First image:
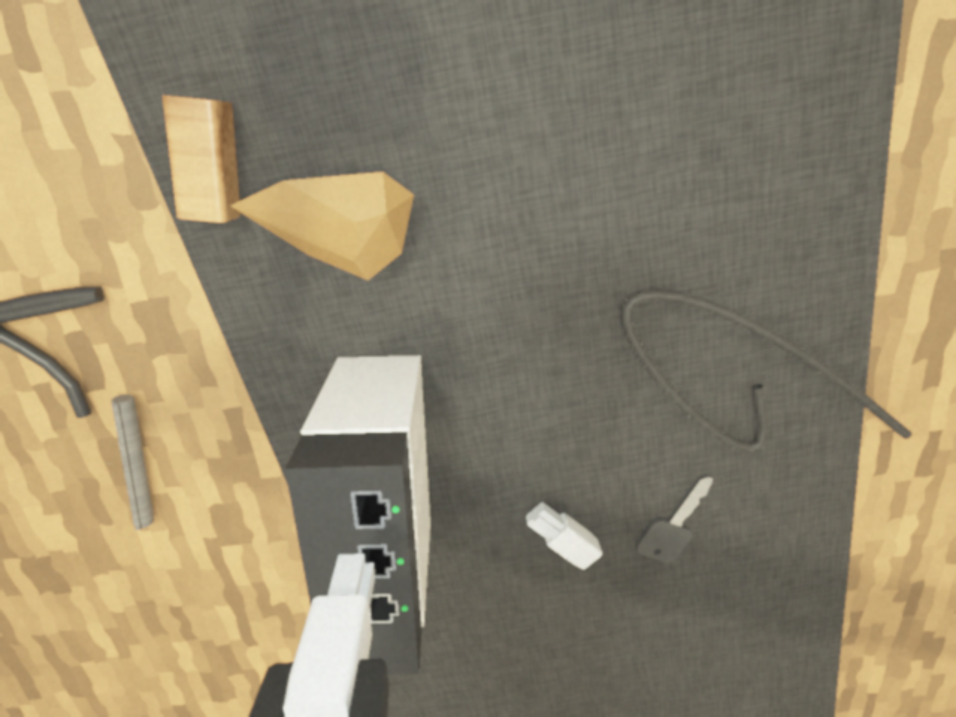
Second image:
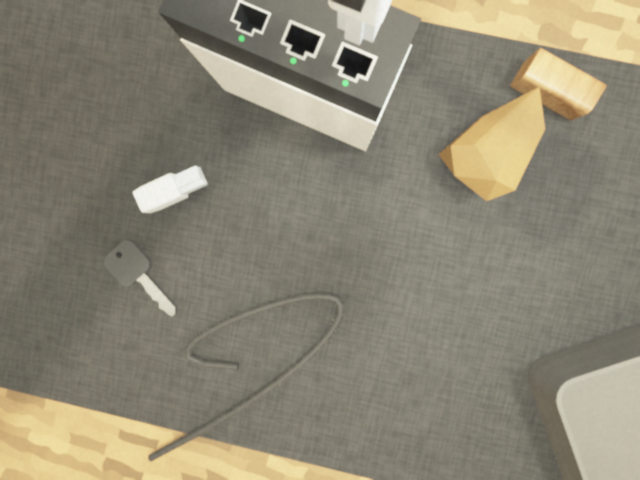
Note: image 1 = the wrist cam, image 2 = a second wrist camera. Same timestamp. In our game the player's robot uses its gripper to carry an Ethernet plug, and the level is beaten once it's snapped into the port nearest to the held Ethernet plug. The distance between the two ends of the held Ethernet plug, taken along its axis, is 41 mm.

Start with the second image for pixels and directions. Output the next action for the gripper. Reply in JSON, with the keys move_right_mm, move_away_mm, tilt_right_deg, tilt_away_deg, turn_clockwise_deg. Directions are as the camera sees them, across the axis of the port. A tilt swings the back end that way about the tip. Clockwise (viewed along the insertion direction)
{"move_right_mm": -0.2, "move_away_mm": 0.0, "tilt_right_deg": 0, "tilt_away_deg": 0, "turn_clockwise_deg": 0}
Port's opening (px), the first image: [368, 510]
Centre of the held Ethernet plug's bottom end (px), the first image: [353, 570]
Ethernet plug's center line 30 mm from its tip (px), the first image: [329, 674]
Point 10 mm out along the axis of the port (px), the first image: [363, 532]
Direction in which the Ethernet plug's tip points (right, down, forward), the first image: [-0.04, -0.40, 0.92]
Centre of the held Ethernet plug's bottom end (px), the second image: [359, 25]
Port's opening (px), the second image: [354, 61]
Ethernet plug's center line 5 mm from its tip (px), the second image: [360, 16]
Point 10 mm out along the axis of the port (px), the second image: [356, 48]
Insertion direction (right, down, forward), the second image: [0.05, -0.06, 1.00]
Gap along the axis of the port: 25 mm
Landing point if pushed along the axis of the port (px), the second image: [355, 61]
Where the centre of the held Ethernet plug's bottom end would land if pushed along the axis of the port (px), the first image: [367, 509]

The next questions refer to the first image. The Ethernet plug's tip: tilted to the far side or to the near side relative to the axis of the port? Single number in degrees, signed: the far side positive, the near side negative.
0.0
